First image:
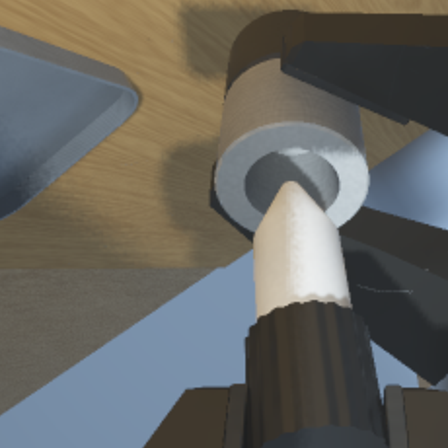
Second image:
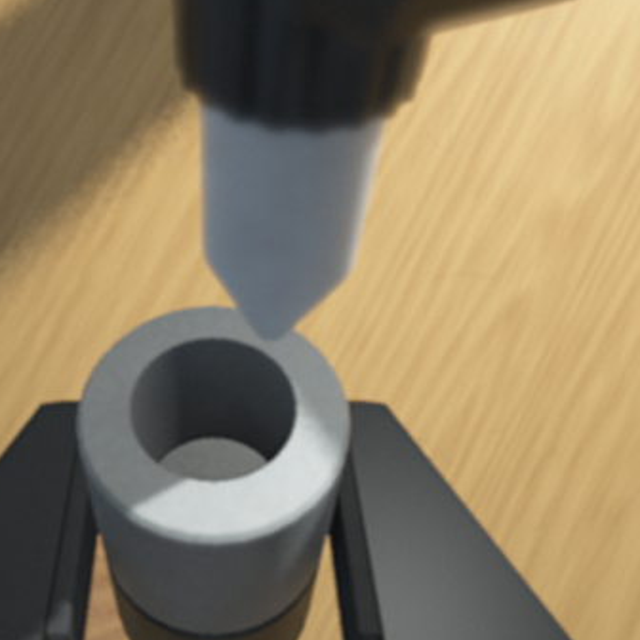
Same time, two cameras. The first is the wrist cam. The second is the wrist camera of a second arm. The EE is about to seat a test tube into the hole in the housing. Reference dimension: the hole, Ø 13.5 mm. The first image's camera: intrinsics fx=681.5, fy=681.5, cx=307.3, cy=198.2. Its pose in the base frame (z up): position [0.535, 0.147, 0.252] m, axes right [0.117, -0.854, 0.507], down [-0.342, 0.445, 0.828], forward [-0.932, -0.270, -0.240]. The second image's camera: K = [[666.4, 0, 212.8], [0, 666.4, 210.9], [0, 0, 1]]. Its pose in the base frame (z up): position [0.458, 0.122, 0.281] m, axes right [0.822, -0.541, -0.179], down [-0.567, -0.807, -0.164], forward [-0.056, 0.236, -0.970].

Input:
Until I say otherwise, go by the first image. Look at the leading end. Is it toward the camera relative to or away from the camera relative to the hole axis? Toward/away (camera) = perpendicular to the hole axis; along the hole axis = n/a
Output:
Toward

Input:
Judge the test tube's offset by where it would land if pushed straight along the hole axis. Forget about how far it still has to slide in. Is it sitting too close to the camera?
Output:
Yes

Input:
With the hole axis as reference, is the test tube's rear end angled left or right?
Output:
Right

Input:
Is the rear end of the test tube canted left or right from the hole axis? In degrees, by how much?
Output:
Right, 3.7°

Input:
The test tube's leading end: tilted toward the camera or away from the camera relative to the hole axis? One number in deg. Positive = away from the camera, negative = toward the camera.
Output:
-1.7

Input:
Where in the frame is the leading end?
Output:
(290, 188)

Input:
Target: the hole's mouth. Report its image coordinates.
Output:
(292, 186)

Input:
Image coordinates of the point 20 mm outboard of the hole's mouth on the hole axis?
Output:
(293, 296)

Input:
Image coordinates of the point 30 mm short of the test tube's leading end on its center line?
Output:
(313, 397)

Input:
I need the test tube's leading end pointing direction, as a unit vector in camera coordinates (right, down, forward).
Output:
[-0.09, -0.68, 0.72]

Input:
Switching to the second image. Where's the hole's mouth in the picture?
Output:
(213, 403)

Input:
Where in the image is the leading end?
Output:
(270, 327)

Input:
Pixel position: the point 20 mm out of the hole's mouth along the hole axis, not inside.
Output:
(213, 209)

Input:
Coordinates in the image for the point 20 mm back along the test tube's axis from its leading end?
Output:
(291, 112)

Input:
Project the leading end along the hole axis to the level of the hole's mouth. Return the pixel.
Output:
(266, 377)

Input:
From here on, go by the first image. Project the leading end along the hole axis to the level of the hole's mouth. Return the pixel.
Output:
(290, 158)

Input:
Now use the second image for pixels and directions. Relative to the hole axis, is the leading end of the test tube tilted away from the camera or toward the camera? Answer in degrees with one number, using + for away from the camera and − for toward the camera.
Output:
4.1
